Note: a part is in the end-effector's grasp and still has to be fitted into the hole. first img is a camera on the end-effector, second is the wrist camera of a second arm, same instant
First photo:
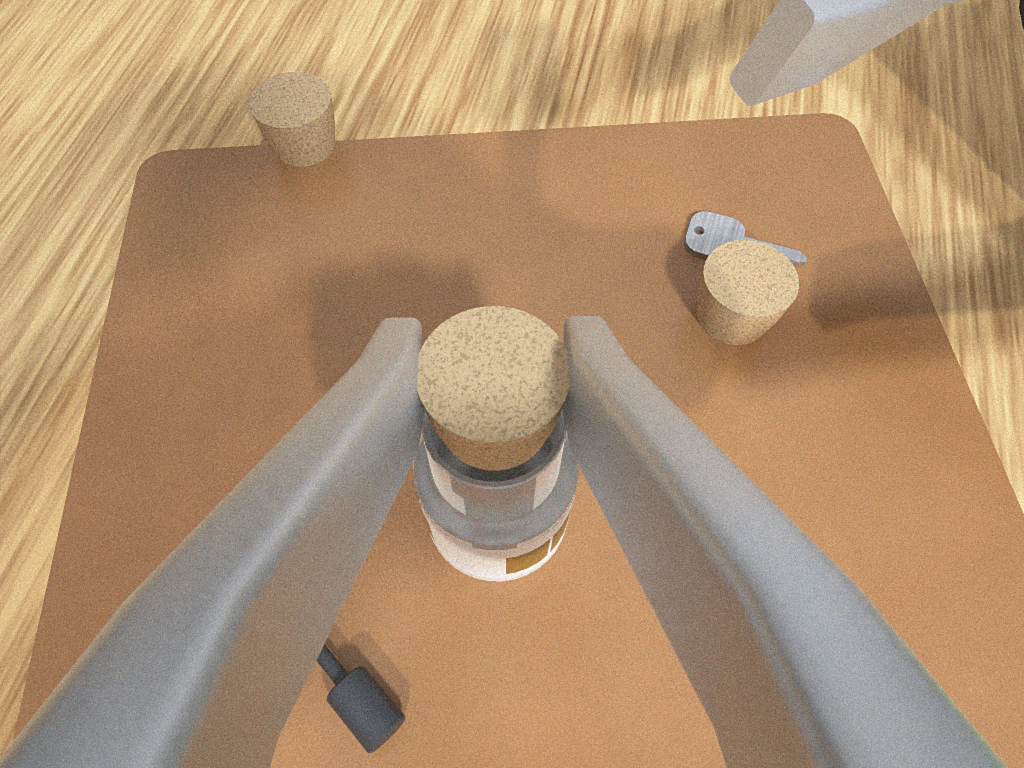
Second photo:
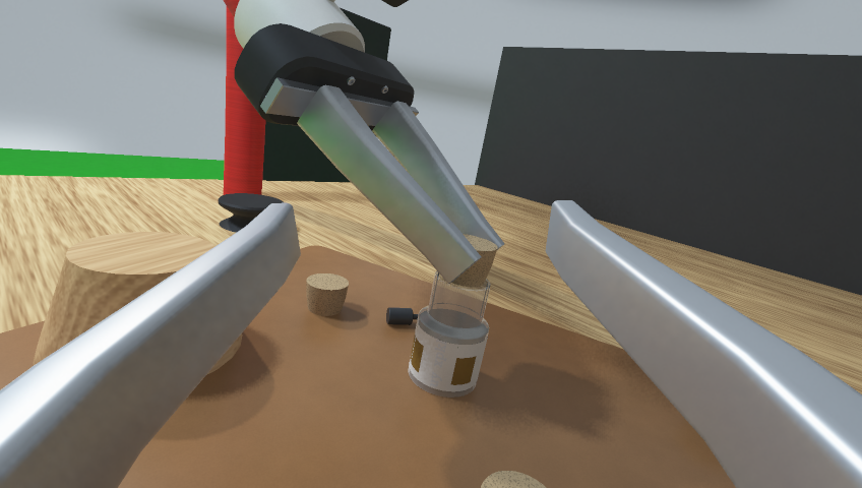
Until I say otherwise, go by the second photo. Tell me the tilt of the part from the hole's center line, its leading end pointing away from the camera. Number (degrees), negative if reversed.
0.1
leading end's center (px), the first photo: (494, 419)
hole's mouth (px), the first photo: (494, 419)
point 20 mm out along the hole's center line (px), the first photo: (492, 377)
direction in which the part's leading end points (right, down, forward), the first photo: [0.00, 0.47, 0.88]
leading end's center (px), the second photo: (462, 278)
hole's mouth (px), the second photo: (462, 278)
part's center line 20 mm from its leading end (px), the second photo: (469, 245)
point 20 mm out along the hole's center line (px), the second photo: (469, 246)
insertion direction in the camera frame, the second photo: [-0.18, 0.94, 0.28]
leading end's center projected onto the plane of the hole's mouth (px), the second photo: (462, 278)
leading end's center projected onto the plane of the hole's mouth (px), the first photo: (494, 419)
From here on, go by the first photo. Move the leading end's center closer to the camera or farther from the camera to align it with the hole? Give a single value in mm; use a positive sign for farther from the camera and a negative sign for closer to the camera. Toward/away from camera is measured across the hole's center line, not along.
0
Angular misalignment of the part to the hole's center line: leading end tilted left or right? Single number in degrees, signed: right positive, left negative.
-0.1
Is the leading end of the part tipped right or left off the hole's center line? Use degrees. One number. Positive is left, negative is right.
0.1
